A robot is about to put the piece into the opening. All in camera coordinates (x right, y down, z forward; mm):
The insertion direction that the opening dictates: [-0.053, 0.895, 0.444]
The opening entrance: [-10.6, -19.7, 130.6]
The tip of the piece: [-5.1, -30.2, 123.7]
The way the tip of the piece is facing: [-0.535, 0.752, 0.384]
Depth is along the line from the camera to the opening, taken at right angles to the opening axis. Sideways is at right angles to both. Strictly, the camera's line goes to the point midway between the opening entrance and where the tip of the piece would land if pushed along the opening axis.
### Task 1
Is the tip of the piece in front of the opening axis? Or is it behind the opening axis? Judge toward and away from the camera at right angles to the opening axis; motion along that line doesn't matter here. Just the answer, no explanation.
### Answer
In front
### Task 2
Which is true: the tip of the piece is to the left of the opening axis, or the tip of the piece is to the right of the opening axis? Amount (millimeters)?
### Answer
Right, 4.8 mm
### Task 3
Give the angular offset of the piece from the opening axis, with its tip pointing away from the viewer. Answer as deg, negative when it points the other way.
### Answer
2
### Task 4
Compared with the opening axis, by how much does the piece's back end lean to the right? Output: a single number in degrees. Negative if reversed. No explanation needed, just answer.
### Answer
29
